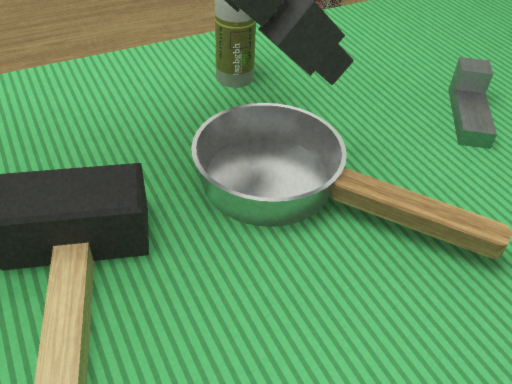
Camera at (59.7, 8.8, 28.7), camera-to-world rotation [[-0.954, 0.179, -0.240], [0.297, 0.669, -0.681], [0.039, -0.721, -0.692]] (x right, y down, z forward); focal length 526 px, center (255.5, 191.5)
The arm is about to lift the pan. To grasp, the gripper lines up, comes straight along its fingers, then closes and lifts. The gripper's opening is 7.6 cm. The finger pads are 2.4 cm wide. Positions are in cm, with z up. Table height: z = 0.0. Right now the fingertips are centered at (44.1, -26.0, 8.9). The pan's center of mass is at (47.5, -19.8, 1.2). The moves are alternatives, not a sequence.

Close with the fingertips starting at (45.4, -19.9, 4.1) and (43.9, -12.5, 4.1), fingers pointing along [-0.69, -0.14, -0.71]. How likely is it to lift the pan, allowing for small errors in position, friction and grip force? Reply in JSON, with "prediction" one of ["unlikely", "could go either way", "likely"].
{"prediction": "unlikely"}

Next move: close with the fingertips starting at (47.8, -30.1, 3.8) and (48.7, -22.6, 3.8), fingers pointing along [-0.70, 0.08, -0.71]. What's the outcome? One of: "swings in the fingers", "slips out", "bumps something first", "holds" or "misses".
swings in the fingers
